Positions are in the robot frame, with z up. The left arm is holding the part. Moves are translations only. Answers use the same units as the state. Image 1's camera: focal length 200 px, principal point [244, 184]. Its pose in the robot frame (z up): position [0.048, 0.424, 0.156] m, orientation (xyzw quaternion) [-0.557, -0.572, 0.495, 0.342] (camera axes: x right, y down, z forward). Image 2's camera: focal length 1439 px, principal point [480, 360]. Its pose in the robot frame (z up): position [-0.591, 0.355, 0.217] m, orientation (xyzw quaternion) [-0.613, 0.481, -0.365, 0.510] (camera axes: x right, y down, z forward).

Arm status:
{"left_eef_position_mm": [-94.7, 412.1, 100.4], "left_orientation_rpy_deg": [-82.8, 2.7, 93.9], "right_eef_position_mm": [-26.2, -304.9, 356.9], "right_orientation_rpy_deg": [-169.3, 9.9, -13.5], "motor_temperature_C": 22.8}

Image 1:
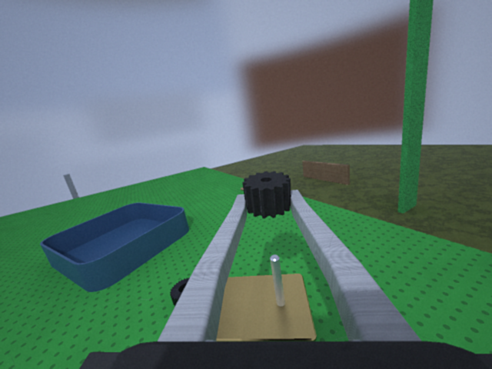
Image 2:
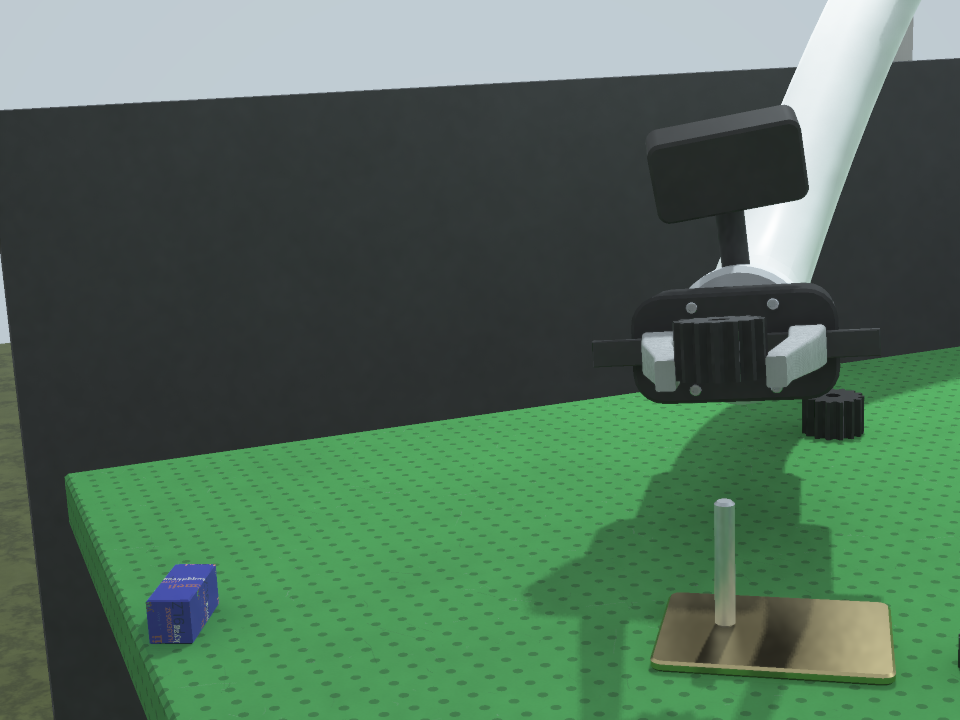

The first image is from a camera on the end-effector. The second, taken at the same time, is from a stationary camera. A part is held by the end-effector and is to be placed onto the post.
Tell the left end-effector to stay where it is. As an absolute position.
[-94.7, 412.1, 100.4]
